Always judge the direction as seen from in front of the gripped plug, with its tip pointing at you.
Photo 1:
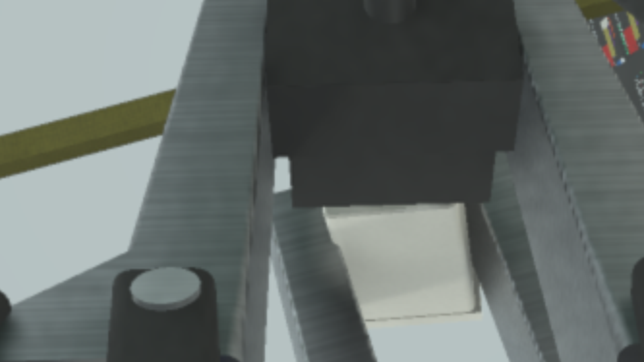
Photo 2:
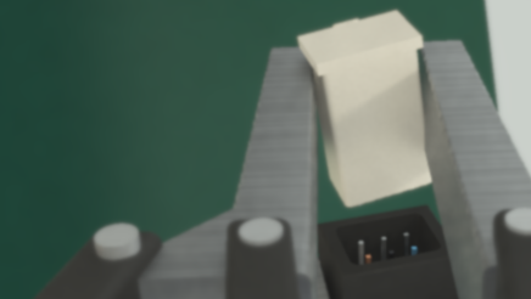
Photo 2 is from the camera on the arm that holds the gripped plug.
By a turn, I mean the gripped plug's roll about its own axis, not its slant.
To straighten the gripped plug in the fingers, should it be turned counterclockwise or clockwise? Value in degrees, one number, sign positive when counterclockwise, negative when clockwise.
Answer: 16
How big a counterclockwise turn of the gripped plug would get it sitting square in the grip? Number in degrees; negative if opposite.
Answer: 16
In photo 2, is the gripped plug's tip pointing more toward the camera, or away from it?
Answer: Away
